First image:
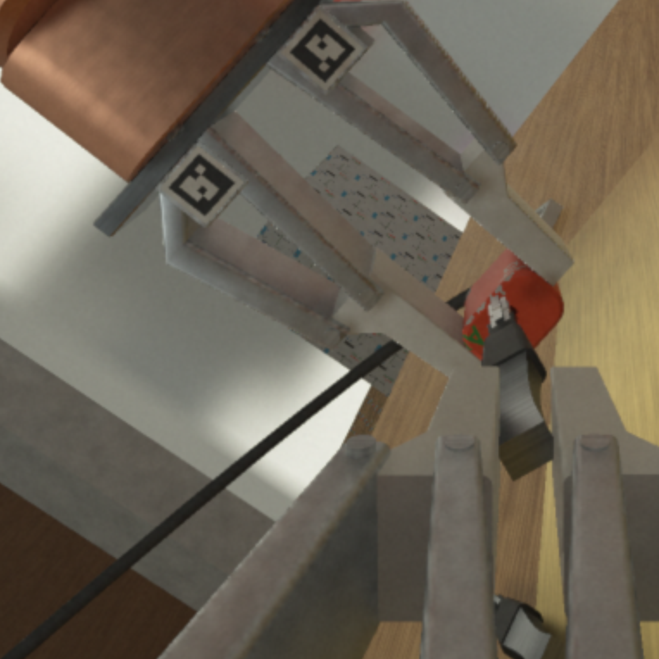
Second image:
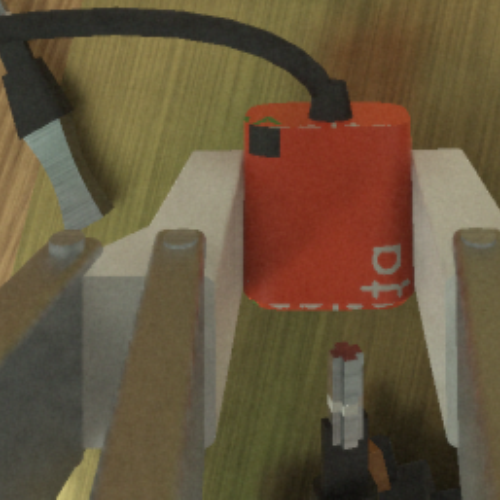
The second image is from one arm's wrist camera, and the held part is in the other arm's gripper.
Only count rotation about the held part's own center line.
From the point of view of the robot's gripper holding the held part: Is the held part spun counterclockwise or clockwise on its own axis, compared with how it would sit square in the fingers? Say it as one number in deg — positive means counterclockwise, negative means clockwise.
27
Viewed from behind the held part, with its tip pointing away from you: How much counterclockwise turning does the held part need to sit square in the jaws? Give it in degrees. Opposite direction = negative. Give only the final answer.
-27
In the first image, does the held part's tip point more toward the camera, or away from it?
away
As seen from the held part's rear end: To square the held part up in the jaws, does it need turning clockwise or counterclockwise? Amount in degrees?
clockwise, 27°
